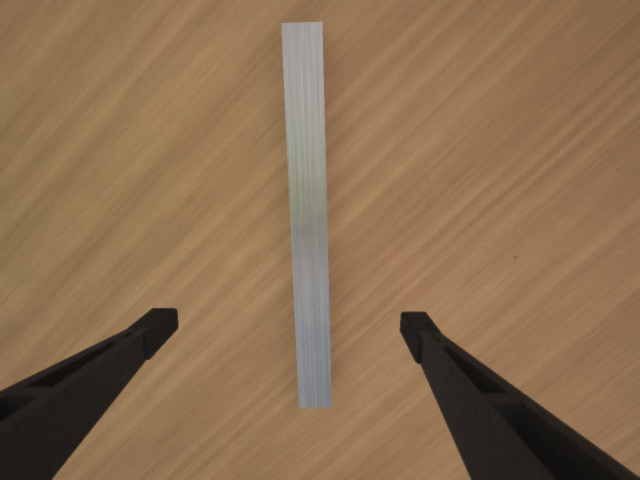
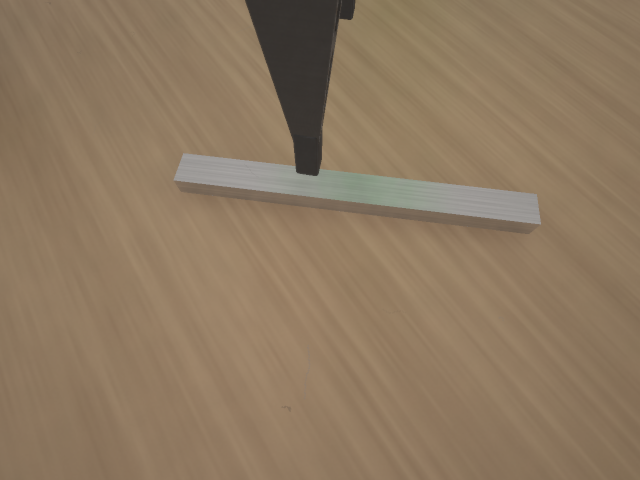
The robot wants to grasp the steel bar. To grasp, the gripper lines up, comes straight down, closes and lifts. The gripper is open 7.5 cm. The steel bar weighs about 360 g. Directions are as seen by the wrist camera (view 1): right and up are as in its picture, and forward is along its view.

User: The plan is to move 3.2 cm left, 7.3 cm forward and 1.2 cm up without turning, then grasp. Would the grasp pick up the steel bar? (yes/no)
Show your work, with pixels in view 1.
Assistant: Open fingertips: [176, 266] and [310, 268]
Their height above the table: 0.3 cm
Way in: a finger hits the steel bar at [312, 278].
Answer: no

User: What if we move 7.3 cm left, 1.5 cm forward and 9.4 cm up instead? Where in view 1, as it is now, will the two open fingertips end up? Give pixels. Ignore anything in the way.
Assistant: [4, 65] and [199, 68]

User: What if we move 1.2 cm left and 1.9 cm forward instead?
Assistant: [168, 307] and [358, 309]

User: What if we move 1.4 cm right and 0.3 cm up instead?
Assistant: [220, 309] and [441, 312]

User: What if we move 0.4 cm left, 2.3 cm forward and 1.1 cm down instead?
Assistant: [192, 331] and [377, 334]

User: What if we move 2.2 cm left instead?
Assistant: [113, 318] and [334, 321]

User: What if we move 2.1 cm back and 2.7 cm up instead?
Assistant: [147, 240] and [417, 244]

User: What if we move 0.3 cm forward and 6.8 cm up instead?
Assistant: [182, 121] and [397, 124]
